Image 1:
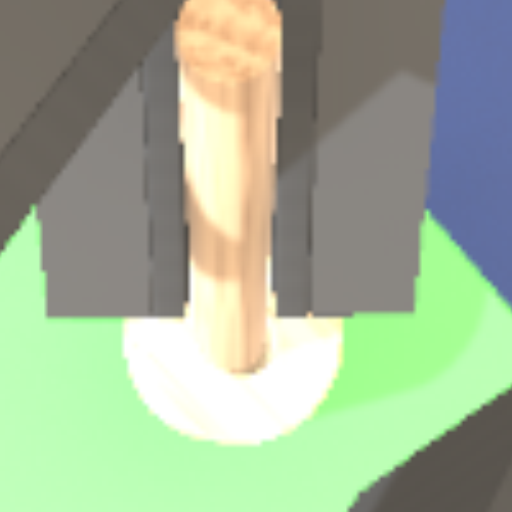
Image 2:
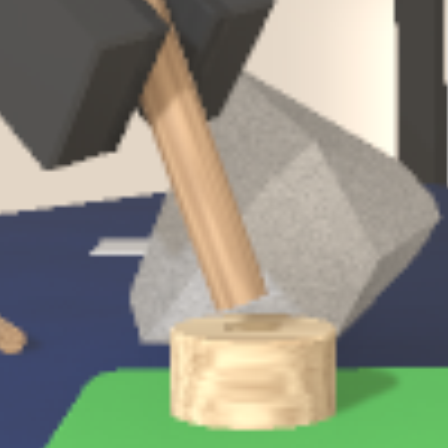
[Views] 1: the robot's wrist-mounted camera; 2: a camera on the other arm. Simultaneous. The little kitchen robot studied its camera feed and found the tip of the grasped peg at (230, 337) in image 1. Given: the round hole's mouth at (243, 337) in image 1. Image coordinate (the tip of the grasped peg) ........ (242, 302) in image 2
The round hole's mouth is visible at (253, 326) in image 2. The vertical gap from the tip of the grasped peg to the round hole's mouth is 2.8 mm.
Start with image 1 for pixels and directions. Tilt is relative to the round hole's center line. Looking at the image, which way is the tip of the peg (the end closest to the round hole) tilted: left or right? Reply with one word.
right
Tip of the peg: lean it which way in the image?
Left
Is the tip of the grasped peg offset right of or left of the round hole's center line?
left
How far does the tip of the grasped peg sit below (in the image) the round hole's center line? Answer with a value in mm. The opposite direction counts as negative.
0.1
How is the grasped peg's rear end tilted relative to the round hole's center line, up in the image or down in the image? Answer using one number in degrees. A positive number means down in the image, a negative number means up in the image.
-16
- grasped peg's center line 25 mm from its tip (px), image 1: (230, 227)
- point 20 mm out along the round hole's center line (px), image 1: (299, 331)
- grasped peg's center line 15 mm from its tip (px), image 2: (192, 163)
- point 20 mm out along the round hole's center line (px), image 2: (252, 133)
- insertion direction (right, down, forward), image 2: [0.02, 1.00, 0.04]
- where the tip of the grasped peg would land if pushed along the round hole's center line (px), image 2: (242, 329)
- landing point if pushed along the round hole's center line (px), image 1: (223, 338)
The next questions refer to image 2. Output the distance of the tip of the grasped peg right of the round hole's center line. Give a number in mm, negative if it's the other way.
-1.1
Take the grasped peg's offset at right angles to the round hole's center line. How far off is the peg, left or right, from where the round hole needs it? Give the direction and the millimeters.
1.1 mm left
